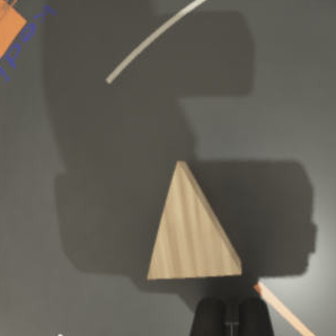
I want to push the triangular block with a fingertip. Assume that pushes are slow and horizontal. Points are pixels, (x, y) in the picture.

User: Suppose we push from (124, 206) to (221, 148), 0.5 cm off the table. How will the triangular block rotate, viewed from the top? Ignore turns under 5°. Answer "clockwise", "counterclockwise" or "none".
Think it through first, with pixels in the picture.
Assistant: In the picture, it goes mostly right.
The center of mass is at (190, 236).
The push's line passes above the center of mass.
Pushing right, above the center of mass, turns it clockwise.
Answer: clockwise
